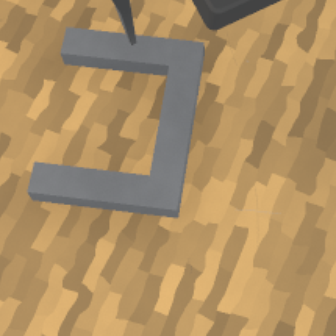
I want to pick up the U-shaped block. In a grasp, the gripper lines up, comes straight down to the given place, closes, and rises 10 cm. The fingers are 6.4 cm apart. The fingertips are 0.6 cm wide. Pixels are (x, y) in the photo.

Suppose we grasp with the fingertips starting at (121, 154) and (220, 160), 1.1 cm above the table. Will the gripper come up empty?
No
